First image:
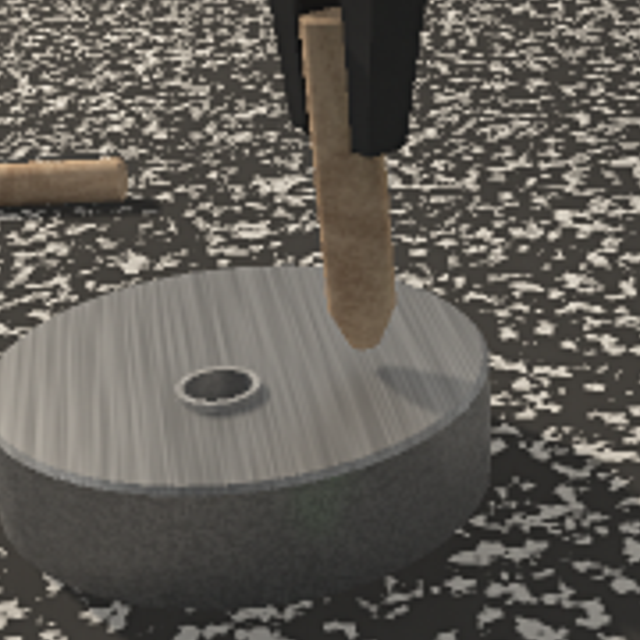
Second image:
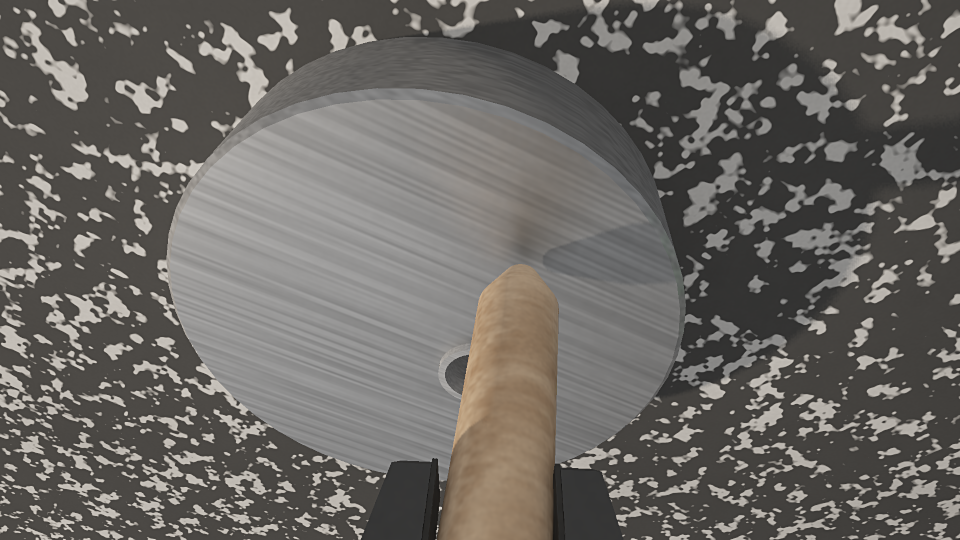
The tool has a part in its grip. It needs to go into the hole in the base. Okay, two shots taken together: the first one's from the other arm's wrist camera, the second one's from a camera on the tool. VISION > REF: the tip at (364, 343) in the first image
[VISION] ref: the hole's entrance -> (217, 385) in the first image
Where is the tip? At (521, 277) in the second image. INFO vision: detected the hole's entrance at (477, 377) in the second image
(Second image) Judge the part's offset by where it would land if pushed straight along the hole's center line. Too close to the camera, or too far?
Too close.
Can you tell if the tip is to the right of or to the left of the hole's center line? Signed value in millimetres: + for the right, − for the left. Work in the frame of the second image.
6.4
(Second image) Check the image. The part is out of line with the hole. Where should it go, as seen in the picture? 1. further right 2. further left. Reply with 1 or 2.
2
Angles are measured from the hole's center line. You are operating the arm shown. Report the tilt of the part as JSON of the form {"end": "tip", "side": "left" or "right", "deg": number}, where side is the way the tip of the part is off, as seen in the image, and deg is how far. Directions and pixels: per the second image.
{"end": "tip", "side": "right", "deg": 2}
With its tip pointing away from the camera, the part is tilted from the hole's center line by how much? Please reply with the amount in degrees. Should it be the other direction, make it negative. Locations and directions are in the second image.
-1
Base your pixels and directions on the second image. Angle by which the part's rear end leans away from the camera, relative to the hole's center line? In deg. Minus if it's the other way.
1
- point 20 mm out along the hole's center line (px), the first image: (206, 282)
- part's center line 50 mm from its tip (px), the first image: (341, 68)
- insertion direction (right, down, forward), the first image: [0.11, 0.86, 0.50]
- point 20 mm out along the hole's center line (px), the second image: (468, 466)
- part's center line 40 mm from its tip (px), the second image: (499, 499)
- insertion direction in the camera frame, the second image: [0.08, -0.62, 0.78]
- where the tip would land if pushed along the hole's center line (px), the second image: (521, 269)
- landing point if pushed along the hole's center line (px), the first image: (365, 354)
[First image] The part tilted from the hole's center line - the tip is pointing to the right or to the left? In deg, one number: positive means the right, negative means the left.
2
